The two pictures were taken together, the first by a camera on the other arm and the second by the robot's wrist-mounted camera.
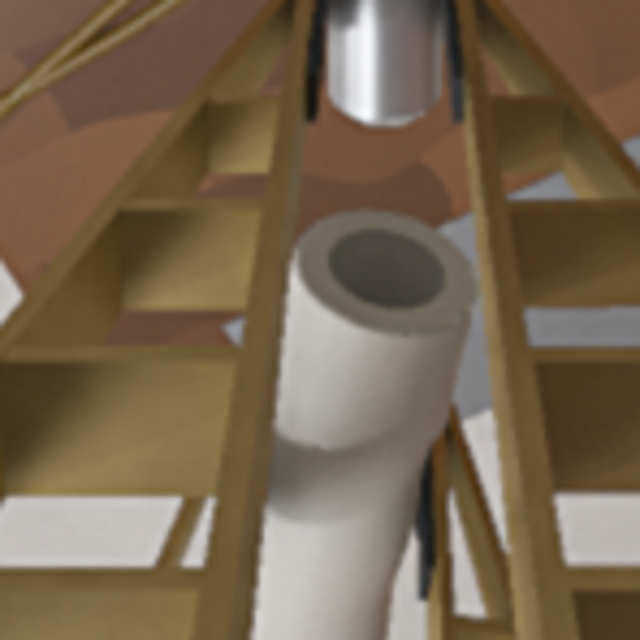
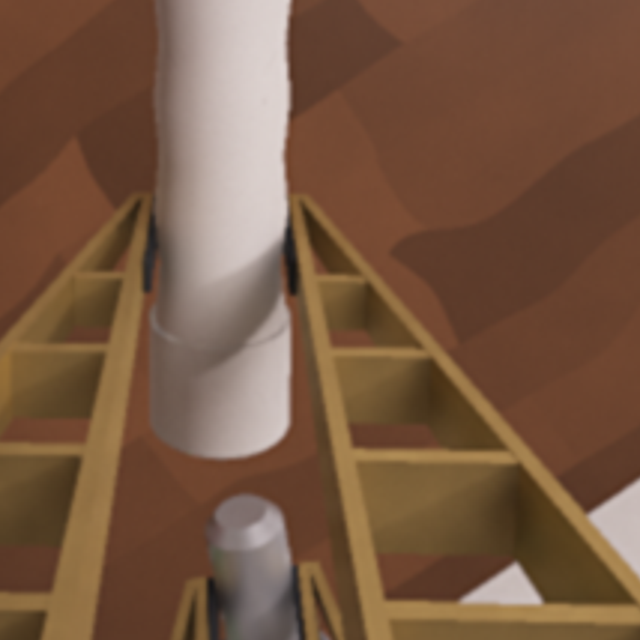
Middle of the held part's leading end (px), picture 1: (386, 267)
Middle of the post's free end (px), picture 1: (384, 105)
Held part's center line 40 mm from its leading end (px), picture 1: (319, 577)
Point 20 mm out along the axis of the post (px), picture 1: (384, 276)
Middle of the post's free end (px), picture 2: (241, 511)
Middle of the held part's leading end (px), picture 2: (218, 418)
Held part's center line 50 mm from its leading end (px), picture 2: (221, 59)
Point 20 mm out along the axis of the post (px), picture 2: (216, 383)
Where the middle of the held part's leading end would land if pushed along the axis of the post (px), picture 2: (239, 526)
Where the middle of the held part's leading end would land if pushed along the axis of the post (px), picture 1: (387, 123)
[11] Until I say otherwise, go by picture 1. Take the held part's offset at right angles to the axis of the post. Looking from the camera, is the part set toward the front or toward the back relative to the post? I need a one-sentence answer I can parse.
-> It is set toward the front.
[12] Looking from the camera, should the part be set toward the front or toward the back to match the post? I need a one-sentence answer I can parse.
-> It should be set toward the back.
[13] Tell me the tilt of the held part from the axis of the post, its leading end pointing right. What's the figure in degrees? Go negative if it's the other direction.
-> 10
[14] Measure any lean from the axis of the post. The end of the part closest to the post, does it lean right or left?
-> It leans right.
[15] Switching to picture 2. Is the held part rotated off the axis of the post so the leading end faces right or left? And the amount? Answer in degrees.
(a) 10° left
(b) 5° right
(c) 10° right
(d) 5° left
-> a
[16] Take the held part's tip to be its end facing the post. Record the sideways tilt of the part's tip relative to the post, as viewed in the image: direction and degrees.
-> Left, 10°
